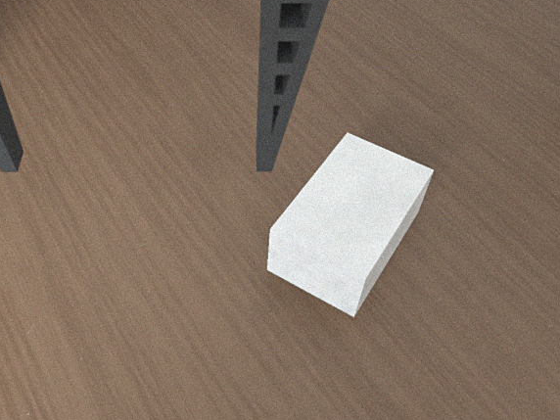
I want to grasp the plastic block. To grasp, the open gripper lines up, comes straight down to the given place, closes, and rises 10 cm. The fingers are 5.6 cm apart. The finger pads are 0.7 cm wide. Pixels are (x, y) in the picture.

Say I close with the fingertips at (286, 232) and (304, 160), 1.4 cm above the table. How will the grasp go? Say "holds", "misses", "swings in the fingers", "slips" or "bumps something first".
bumps something first
